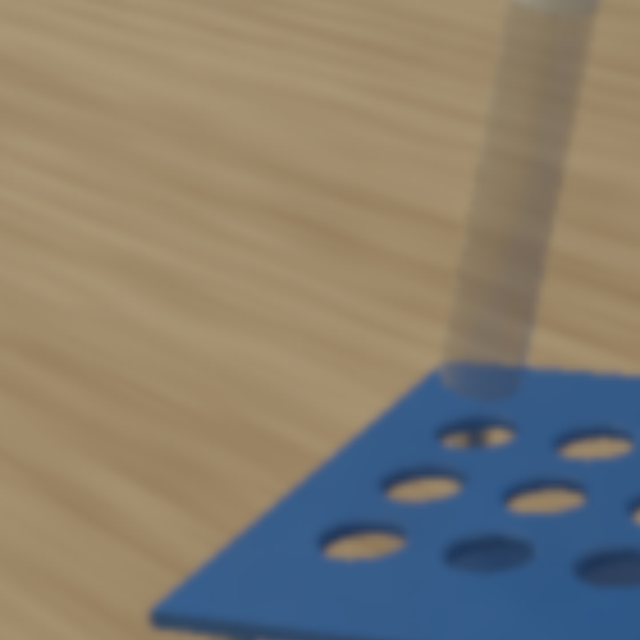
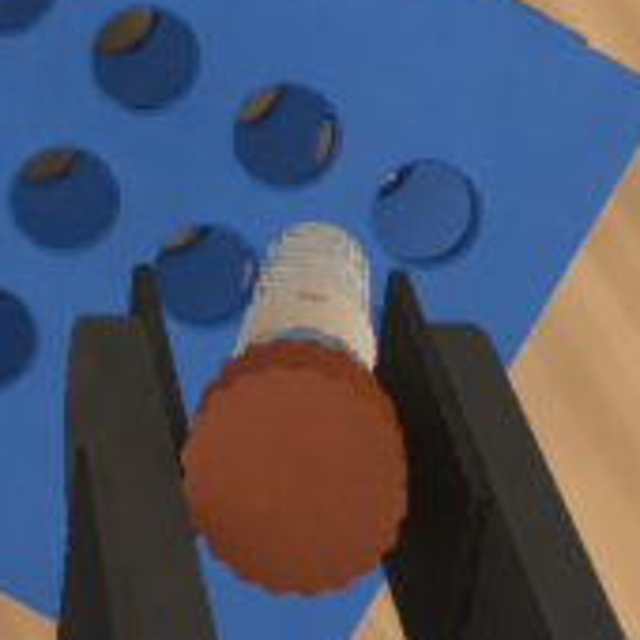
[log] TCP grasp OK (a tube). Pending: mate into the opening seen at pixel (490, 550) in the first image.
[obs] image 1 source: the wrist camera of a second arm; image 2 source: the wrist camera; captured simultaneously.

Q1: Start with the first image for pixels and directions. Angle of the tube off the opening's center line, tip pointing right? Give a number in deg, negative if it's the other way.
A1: -14

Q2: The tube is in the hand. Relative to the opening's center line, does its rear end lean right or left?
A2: right

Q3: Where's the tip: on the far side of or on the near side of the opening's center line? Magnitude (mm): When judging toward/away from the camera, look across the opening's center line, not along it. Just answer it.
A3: 7.4 mm to the far side

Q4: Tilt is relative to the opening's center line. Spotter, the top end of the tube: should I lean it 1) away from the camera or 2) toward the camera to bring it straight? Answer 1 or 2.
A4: 1
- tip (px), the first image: x=479, y=381
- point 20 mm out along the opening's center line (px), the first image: x=473, y=367
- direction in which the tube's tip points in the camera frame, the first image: [-0.19, 0.90, 0.40]
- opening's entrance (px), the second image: x=285, y=137
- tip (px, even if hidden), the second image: x=315, y=273
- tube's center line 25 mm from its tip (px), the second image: x=311, y=312
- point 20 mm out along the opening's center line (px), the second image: x=339, y=201
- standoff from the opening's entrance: 15.6 mm
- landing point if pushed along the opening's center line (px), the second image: x=275, y=218
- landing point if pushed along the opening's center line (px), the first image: x=491, y=520
